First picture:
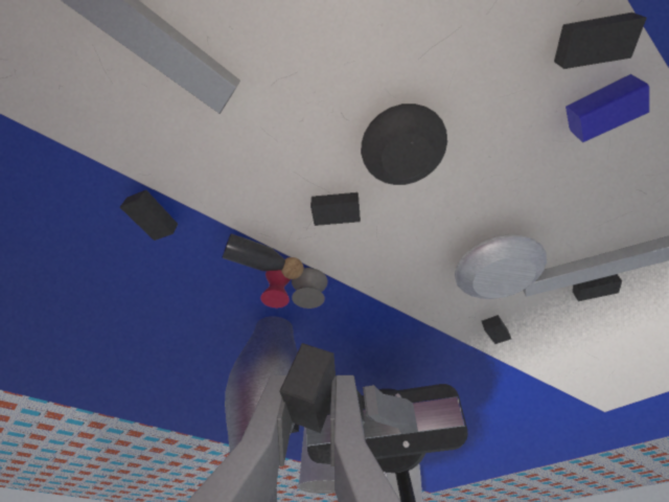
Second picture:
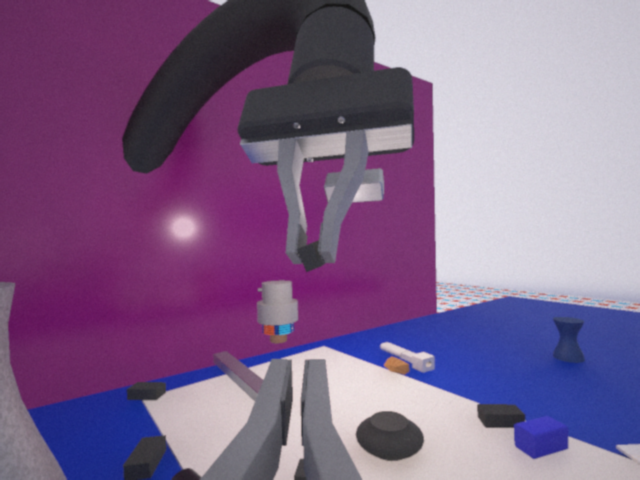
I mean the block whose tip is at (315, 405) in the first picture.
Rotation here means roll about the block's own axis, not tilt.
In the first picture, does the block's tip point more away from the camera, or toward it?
away
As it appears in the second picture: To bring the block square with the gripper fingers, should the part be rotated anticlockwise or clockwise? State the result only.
clockwise
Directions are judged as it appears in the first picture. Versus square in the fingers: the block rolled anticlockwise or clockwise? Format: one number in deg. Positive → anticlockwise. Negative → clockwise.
-20
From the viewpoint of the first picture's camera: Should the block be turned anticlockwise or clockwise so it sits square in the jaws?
anticlockwise
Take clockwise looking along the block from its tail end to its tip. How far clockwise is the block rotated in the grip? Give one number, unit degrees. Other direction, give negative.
+20
